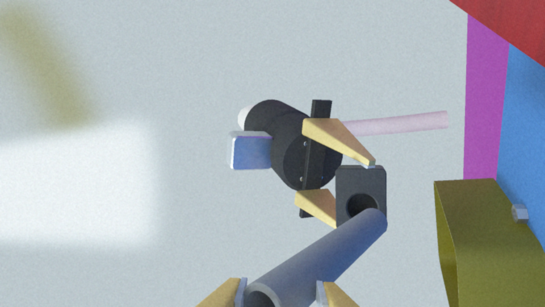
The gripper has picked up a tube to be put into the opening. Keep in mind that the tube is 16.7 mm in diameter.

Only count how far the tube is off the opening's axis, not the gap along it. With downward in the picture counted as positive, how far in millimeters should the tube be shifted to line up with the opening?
-3.5 mm

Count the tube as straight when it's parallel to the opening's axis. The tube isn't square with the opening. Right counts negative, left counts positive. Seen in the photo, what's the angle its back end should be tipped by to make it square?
-19°

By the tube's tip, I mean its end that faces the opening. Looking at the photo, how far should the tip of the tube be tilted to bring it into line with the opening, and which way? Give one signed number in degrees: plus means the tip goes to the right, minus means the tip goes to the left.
-19°

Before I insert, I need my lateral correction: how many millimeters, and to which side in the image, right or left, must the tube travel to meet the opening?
6.4 mm, left
